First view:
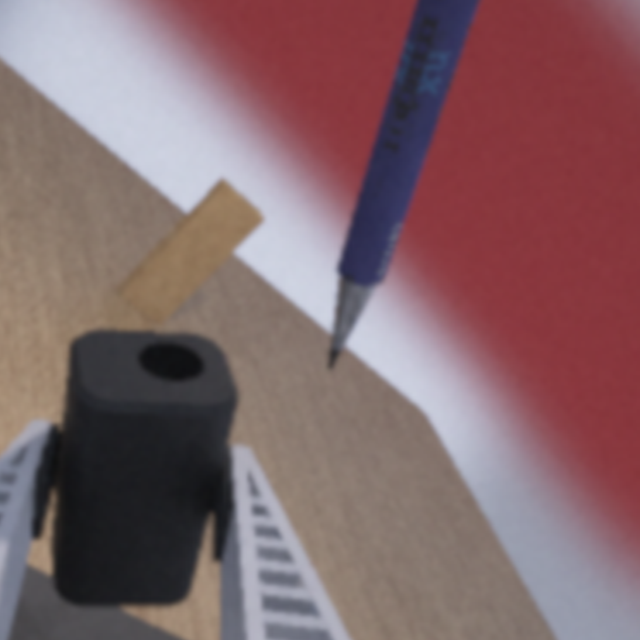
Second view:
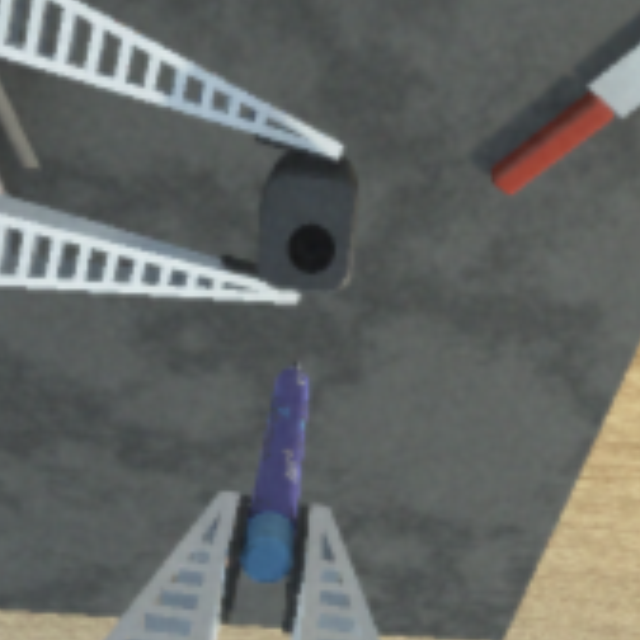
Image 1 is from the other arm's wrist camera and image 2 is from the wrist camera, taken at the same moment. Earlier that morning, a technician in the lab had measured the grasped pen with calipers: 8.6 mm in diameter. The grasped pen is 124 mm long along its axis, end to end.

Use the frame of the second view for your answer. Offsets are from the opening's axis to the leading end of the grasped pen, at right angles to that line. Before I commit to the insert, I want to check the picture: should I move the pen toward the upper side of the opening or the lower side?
Move it toward the upper side in the picture.

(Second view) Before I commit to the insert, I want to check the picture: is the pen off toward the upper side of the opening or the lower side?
It's off toward the lower side in the picture.

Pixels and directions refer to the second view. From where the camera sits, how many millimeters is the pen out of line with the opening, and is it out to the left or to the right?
4.3 mm, to the left
